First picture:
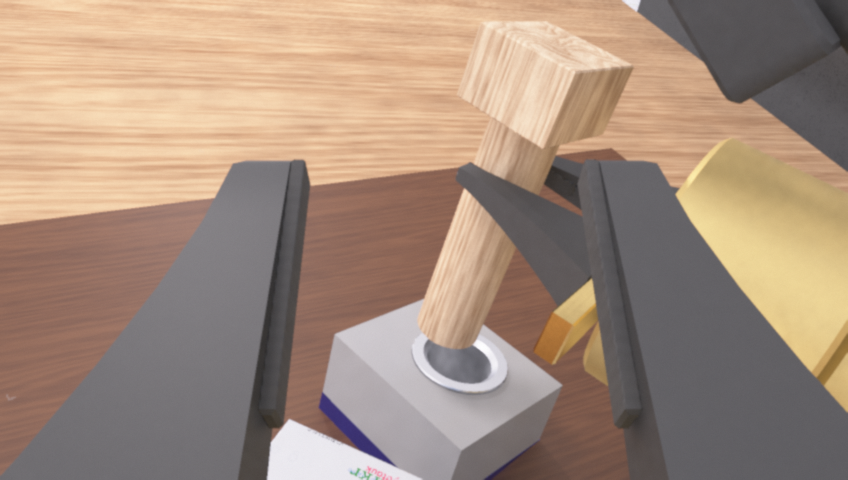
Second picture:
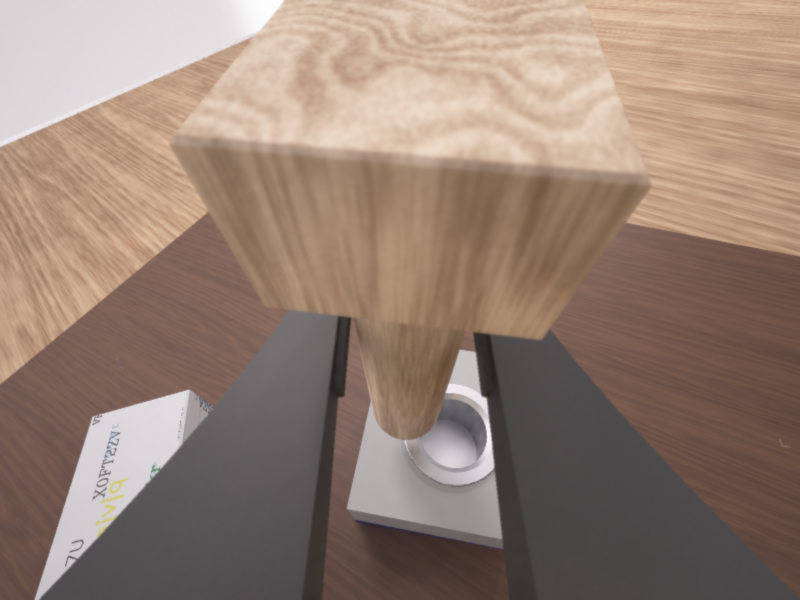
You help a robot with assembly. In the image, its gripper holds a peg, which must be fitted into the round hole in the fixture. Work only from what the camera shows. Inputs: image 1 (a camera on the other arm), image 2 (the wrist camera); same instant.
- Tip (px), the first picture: (447, 326)
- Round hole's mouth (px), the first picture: (460, 357)
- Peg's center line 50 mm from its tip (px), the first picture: (491, 216)
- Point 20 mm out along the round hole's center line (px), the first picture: (473, 318)
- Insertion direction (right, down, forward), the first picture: [-0.22, 0.84, 0.49]
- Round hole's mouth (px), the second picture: (453, 430)
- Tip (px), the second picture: (406, 404)
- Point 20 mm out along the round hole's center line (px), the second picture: (460, 412)
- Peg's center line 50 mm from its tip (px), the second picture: (409, 340)
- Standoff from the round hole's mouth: 25 mm
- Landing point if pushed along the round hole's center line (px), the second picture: (405, 427)
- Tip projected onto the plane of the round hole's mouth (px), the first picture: (432, 376)
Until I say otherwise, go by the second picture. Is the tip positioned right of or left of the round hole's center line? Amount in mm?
Left, 19 mm
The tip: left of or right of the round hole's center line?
Left
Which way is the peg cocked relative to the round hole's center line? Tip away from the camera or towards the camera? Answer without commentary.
Away
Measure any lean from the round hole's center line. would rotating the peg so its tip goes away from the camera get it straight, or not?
no
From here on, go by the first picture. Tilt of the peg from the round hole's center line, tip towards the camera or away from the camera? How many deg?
Away, 2°
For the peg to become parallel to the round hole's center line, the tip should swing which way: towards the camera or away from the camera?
Towards
